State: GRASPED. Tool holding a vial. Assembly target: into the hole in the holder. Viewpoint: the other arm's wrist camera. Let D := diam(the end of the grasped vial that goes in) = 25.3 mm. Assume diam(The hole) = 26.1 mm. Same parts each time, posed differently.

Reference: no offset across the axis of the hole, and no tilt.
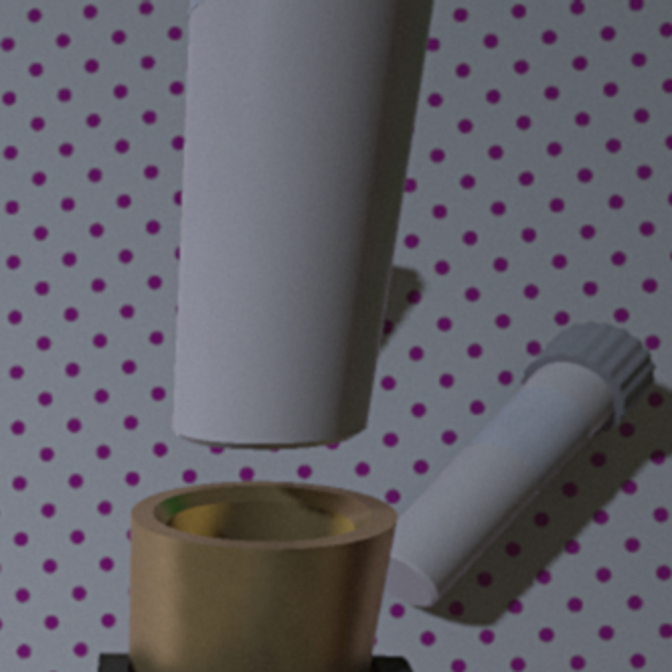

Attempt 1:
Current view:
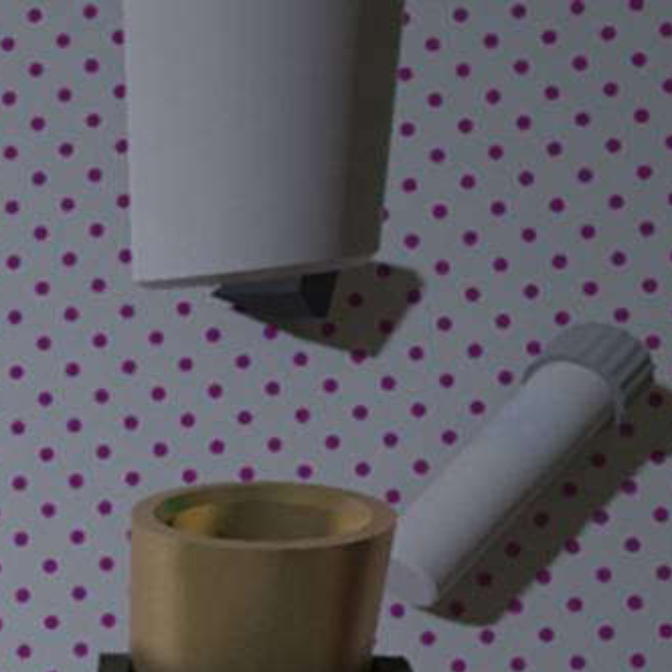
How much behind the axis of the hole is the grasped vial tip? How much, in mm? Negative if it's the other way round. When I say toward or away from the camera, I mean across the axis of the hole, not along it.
-16.8
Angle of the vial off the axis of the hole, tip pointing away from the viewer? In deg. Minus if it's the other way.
1
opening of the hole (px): [258, 510]

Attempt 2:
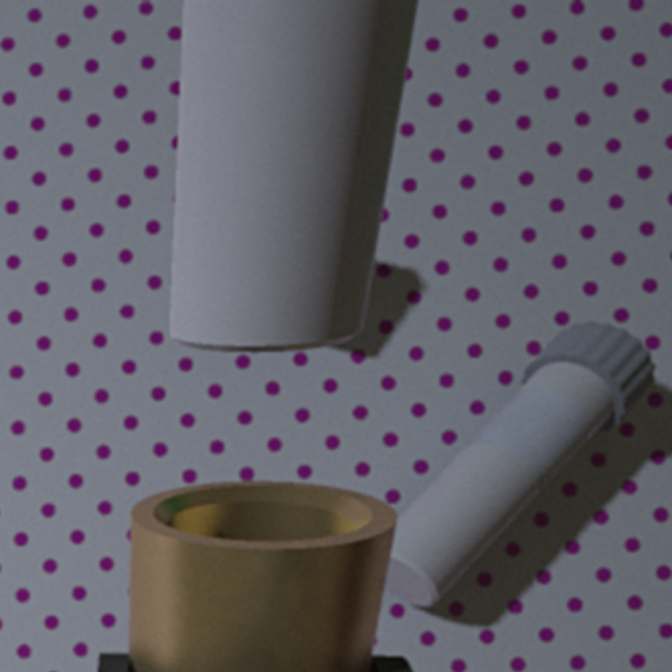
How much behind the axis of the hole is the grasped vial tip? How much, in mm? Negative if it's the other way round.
6.5
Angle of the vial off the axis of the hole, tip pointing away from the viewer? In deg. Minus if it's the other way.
5
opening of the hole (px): [258, 510]
